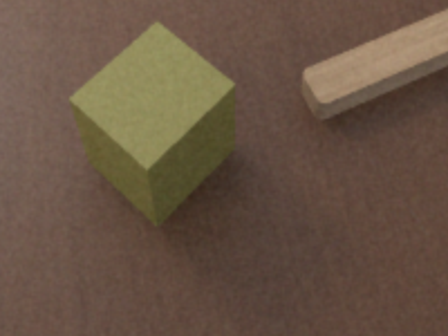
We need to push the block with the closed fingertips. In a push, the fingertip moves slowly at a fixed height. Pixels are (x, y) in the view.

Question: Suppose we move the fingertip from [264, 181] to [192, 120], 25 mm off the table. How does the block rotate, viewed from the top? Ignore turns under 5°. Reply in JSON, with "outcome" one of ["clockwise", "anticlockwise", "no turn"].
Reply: {"outcome": "anticlockwise"}
